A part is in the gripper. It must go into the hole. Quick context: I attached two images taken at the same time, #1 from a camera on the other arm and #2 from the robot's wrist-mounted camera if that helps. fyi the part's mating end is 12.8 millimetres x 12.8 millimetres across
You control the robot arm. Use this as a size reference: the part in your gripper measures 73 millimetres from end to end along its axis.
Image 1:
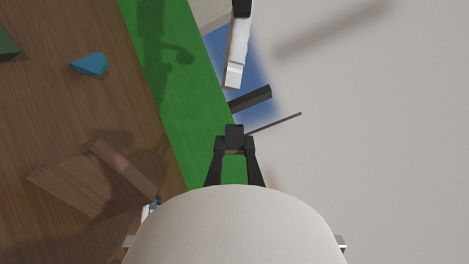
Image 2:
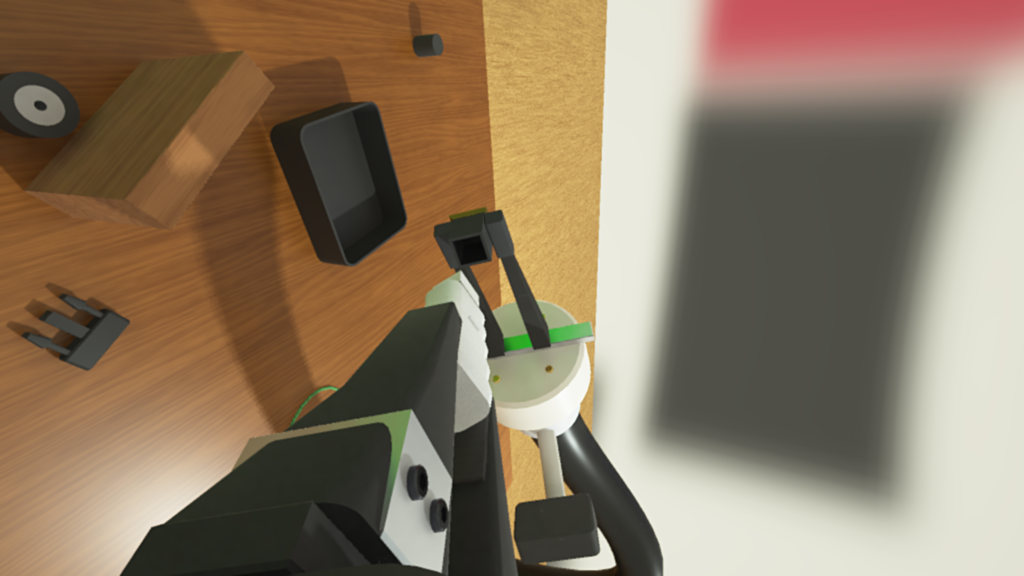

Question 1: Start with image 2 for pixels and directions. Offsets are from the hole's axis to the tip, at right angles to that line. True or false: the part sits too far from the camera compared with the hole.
True
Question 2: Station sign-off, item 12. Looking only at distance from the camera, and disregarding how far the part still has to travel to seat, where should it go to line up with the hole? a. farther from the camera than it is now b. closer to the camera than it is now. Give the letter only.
b
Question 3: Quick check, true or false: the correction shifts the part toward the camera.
True
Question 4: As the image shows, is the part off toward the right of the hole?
No
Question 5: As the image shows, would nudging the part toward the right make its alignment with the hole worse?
No
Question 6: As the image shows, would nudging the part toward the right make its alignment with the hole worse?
No
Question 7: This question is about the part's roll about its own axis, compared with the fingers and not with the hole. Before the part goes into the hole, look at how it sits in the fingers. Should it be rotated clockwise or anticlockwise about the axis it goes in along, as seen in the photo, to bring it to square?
It should be rotated clockwise.
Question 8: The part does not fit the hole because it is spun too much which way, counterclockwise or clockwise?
counterclockwise
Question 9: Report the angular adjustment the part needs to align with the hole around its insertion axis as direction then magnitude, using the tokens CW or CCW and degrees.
CW 16
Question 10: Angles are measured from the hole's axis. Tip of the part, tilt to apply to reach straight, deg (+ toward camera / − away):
14°
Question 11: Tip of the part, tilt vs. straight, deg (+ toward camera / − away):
-14°
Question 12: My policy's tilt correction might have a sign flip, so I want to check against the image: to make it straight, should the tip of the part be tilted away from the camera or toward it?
The tip should be tilted toward the camera.
